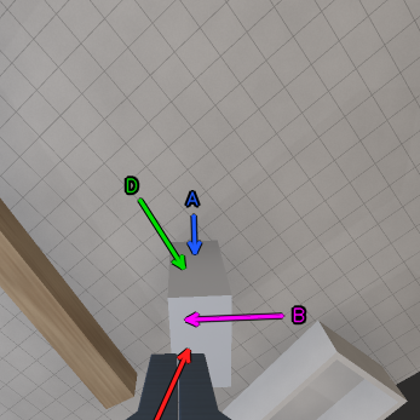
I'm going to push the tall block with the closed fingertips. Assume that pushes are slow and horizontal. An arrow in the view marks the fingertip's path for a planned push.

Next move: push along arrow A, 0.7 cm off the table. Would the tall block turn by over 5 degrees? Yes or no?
No
